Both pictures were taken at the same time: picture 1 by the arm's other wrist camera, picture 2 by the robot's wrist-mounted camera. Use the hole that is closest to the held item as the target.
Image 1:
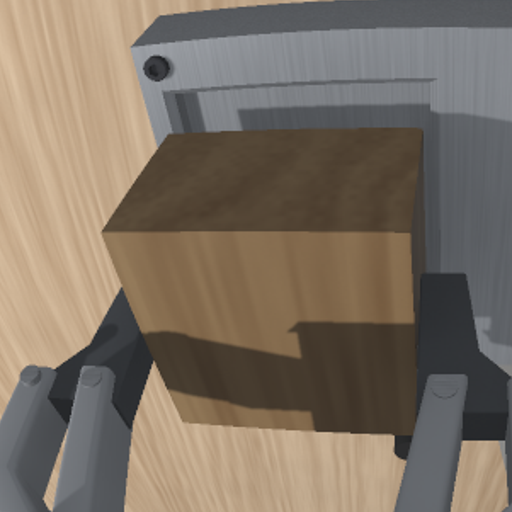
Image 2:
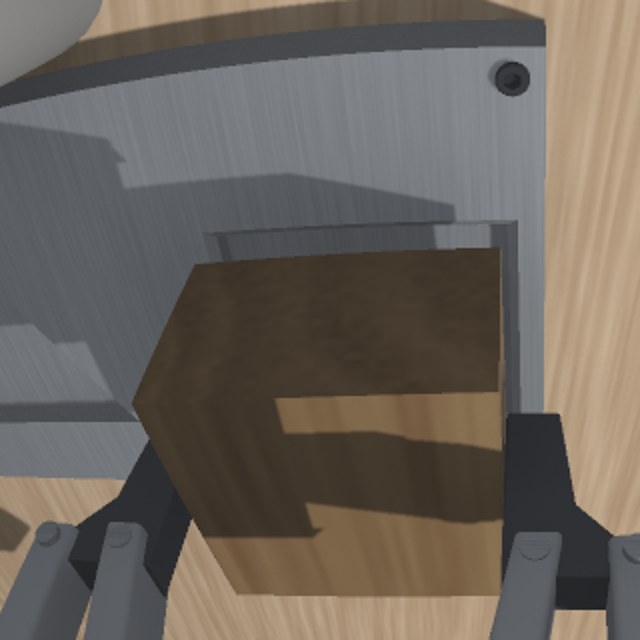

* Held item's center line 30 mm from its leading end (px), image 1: (278, 326)
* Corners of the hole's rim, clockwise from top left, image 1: (171, 98), (429, 86), (433, 282), (224, 282)
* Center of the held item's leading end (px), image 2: (364, 369)

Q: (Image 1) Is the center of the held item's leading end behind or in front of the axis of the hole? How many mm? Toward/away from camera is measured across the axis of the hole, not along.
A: Behind, 3.5 mm

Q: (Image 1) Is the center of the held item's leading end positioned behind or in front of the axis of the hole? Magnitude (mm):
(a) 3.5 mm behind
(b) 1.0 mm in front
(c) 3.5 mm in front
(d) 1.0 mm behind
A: a
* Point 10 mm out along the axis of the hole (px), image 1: (304, 222)

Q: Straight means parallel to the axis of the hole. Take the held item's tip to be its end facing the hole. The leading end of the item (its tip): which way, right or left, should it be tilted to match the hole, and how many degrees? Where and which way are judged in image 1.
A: Left, 2.5°

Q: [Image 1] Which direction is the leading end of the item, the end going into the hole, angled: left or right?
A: right

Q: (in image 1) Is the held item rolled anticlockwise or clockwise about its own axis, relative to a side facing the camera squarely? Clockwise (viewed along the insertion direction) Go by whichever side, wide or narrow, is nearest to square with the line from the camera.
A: Anticlockwise
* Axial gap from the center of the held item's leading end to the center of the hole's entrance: 10.0 mm

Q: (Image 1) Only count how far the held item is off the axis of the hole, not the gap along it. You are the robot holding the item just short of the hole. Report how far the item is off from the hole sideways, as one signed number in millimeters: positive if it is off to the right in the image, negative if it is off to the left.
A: +0.9 mm

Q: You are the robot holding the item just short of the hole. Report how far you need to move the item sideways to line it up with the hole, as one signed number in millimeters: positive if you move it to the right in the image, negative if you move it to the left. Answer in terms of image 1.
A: -0.9 mm
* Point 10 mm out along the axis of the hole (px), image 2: (365, 382)
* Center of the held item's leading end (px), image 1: (305, 234)
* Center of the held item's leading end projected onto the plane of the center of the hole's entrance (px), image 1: (312, 208)

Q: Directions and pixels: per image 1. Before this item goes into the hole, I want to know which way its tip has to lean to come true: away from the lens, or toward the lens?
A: Toward the lens

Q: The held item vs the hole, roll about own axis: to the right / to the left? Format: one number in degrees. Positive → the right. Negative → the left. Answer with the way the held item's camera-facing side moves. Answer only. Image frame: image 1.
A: 0.0
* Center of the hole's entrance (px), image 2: (373, 351)
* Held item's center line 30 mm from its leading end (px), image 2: (343, 488)
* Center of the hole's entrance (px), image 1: (311, 196)
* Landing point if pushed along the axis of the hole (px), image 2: (371, 337)

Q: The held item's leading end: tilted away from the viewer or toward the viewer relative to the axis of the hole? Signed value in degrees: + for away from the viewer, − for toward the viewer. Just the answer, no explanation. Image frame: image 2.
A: -2.0

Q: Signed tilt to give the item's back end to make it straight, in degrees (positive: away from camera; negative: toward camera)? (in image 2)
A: -2.0°

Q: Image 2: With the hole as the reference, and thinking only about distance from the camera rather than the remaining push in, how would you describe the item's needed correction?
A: Further from the camera

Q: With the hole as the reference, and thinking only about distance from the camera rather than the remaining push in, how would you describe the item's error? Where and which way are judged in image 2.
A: Closer to the camera than the target

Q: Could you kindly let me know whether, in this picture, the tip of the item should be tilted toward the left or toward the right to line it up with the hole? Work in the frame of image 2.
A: The tip should be tilted toward the right.

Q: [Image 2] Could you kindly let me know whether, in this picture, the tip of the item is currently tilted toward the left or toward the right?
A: The tip is tilted toward the left.

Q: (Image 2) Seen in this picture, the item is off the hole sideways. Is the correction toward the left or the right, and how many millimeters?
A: Toward the right, 0.9 mm

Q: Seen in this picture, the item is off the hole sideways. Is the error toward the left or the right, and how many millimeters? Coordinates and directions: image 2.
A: Toward the left, 0.9 mm
